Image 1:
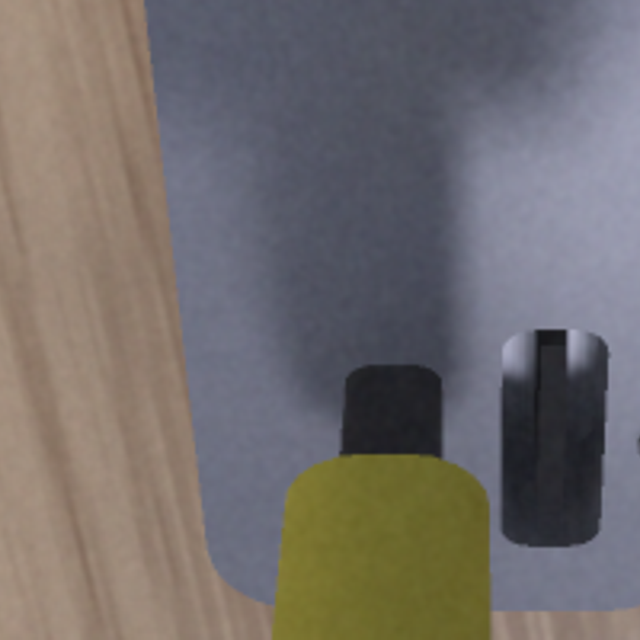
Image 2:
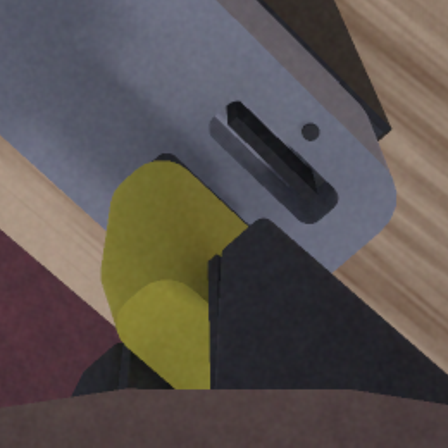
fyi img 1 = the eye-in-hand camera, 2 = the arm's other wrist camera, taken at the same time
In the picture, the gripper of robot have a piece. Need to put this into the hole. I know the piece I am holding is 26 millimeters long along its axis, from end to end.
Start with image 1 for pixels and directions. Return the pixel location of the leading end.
(397, 471)
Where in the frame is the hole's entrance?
(552, 443)
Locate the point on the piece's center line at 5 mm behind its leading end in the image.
(393, 560)
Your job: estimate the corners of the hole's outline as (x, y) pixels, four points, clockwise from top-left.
(502, 330), (610, 330), (599, 546), (500, 546)
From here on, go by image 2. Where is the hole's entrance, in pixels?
(273, 163)
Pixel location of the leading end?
(205, 211)
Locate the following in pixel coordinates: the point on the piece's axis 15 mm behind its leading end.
(207, 291)
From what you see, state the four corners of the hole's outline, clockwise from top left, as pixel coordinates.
(201, 127), (238, 94), (344, 198), (308, 229)
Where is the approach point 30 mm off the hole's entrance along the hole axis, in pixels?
(300, 324)
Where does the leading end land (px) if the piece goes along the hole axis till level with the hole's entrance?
(204, 194)
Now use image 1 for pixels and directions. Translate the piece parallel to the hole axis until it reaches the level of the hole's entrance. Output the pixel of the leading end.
(399, 409)
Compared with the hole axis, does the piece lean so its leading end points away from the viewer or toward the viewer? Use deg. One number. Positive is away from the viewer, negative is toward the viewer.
-1
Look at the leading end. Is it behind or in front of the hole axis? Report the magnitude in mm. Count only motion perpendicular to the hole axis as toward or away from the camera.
3 mm in front
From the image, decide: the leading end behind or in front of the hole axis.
in front
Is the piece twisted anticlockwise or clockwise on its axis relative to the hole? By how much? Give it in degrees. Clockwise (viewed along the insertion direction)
0°
